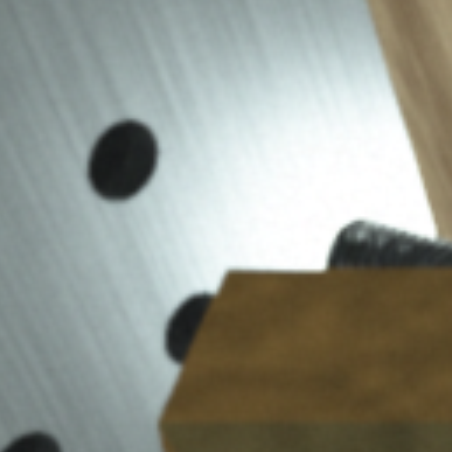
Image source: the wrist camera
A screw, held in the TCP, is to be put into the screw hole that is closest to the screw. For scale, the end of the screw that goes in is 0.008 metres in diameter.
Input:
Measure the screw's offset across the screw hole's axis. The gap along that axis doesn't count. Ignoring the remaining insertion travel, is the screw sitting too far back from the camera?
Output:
Yes.
